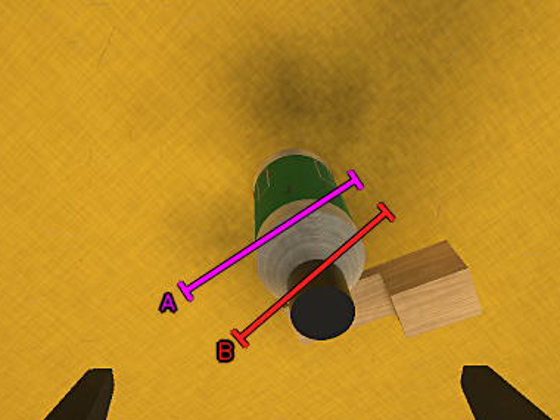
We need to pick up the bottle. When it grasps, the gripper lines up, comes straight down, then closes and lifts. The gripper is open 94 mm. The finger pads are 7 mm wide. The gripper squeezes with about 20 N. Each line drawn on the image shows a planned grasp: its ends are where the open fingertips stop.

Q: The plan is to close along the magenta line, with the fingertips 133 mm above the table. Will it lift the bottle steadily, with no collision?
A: No.
